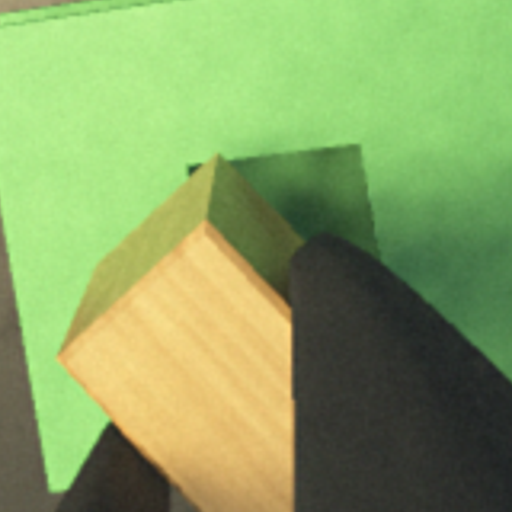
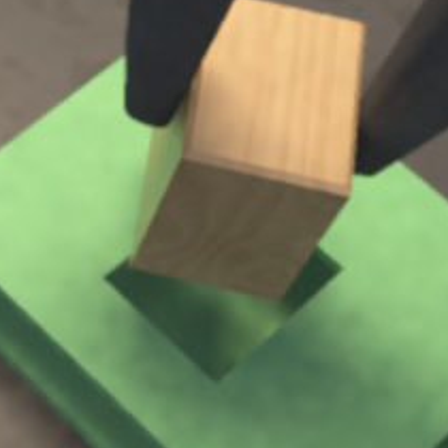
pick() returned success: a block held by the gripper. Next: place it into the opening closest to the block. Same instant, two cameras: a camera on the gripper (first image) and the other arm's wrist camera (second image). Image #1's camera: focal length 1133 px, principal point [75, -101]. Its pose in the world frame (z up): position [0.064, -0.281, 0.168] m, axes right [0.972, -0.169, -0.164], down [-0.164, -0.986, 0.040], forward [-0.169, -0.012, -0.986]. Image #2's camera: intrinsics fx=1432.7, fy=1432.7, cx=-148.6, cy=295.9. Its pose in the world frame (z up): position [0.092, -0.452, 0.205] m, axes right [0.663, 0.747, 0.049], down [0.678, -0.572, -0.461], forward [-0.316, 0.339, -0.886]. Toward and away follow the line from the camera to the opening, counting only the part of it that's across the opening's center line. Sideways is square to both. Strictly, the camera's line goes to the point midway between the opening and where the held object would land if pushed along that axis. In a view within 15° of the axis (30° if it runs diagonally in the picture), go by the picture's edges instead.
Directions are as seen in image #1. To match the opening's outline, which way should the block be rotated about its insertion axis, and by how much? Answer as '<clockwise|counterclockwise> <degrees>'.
clockwise 35
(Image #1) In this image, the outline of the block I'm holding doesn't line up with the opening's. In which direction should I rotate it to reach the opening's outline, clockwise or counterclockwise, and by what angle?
Clockwise, 35°.
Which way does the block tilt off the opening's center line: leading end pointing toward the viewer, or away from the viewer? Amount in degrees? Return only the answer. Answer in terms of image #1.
away, 1°
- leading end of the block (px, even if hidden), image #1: [236, 289]
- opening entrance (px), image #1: [290, 264]
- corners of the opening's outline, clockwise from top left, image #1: [186, 165], [360, 143], [398, 365], [223, 382]
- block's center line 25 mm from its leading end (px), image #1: [229, 378]
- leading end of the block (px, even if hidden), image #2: [212, 206]
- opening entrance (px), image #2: [224, 273]
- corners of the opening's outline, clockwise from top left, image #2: [102, 277], [231, 170], [344, 268], [216, 384]
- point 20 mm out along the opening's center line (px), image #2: [264, 204]
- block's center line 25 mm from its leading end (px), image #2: [266, 105]
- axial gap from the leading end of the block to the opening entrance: 9.6 mm
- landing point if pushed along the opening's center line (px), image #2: [195, 238]
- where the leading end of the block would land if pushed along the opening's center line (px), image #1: [237, 261]
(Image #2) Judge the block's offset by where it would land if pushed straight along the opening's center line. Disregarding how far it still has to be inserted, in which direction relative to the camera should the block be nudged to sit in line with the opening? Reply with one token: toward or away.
toward
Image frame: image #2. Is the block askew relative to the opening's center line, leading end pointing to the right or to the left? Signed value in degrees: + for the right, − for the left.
0
